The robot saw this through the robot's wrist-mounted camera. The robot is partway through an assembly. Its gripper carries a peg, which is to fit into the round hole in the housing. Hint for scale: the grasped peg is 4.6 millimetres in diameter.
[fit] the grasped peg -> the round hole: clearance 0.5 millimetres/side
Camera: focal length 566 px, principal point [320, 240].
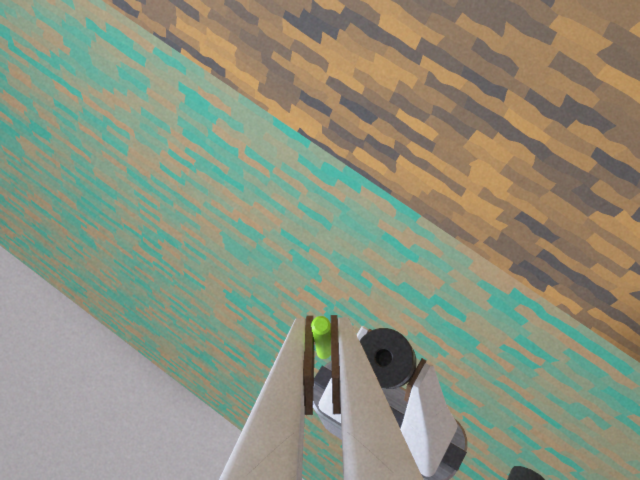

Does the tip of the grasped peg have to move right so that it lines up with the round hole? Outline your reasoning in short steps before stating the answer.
Leading end at [324, 352], round hole at [383, 357]
Gap along the axis ≈ 12.3 mm
Pushed straight in, it lands at [331, 354]
Its miss has a component of 51.9 px left
Scale that way ≈ 2.99 px/mm
Offset = 51.9 / 2.99 = 17.4 mm
Final answer: Yes

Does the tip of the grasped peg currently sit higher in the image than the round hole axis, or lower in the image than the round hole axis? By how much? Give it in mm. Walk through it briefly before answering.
Leading end at [324, 352], round hole at [383, 357]
Gap along the axis ≈ 12.3 mm
Pushed straight in, it lands at [331, 354]
Its miss has a component of 3.3 px toward the top of the picture
Scale that way ≈ 3.07 px/mm
Offset = 3.3 / 3.07 = 1.1 mm
Final answer: 1.1 mm higher

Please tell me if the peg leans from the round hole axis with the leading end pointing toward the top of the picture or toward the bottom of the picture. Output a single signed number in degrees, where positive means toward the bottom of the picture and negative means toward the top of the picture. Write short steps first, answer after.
Leading end at [324, 352]
30 mm back along its center line: [322, 334]
If it were straight, that would be at [301, 343]
The difference has a component of 8.5 px toward the top of the picture
At about 3.82 px/mm, that's 8.5 / 3.82 = 2.2 mm
Its rear end leans asin(2.2 / 30) = 4° that way, so its leading end points toward the bottom of the picture
Final answer: 4

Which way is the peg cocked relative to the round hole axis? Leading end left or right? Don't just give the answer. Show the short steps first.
Leading end at [324, 352]
30 mm back along its center line: [322, 334]
If it were straight, that would be at [301, 343]
The difference has a component of 20.3 px right
At about 3.69 px/mm, that's 20.3 / 3.69 = 5.5 mm
Its rear end leans asin(5.5 / 30) = 11° that way, so its leading end points left
Final answer: Left

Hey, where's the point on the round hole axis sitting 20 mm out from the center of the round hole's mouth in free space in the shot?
[376, 352]
